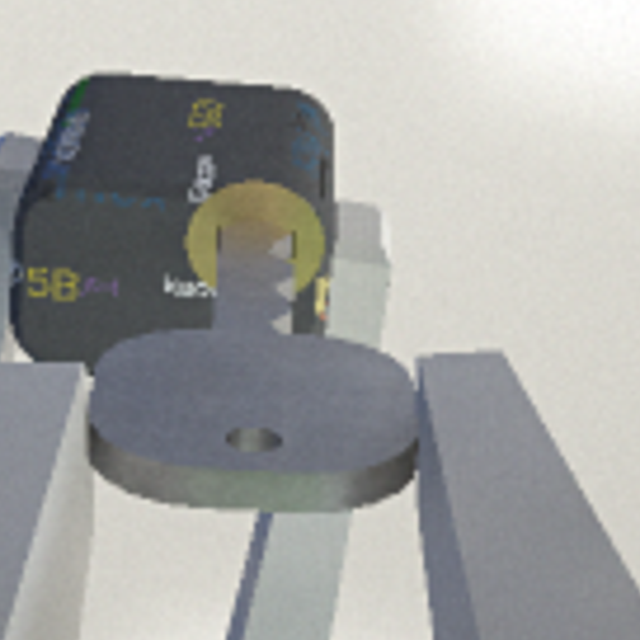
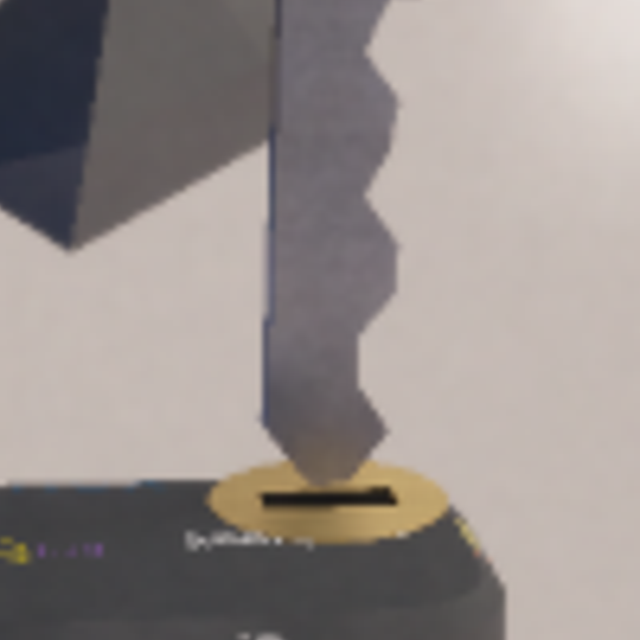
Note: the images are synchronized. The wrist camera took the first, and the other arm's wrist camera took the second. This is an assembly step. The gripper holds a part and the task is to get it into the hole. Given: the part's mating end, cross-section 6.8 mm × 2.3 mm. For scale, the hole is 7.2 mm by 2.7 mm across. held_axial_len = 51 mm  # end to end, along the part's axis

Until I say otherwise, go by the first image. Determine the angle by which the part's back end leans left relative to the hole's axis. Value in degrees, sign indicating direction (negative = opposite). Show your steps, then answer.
Tip at (256, 231)
50 mm back along its center line: (252, 485)
If it were straight, that would be at (224, 513)
The difference has a component of 24.0 px right
At about 14.57 px/mm, that's 24.0 / 14.57 = 1.6 mm
Its back end leans asin(1.6 / 50) = 2° that way, so its tip points left
=> -2

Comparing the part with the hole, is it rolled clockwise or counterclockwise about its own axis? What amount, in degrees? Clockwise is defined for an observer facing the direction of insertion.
counterclockwise, 1°

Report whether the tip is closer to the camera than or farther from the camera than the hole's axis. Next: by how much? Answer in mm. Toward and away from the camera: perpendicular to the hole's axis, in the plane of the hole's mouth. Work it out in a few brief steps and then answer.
The first image: tip at (256, 231), hole at (255, 243)
The second image: tip at (324, 478), hole at (328, 499)
Let g be the gap along the axis, d the offset away from the first image's camera, and s the offset to the right in the first image
s ≈ 0.0 mm
In the first image it looks -1.2 mm out along the axis: 0.41 g + 0.91 d = -1.2
In the second image it looks 1.1 mm out along the axis: 0.94 g - 0.35 d + 0.05 s = 1.1
Solving: g = 0.6 mm, d = -1.6 mm
=> closer, 1.6 mm

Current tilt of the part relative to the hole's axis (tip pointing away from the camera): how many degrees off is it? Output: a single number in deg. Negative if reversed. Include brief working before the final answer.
Tip at (256, 231)
50 mm back along its center line: (252, 485)
If it were straight, that would be at (224, 513)
The difference has a component of 29.5 px closer to the camera
At about 11.83 px/mm, that's 29.5 / 11.83 = 2.5 mm
Its back end leans asin(2.5 / 50) = 3° that way, so its tip points farther from the camera
=> 3

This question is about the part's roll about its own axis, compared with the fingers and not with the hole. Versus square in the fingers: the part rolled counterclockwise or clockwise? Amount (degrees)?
clockwise, 5°
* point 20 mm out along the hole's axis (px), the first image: (244, 339)
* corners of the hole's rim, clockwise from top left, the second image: (258, 493), (391, 487), (399, 504), (264, 511)
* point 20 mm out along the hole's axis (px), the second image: (332, 140)
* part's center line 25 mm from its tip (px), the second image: (341, 25)
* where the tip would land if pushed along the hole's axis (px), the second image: (324, 489)
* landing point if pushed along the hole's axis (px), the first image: (256, 228)

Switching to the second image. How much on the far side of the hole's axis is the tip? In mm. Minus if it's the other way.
1.5
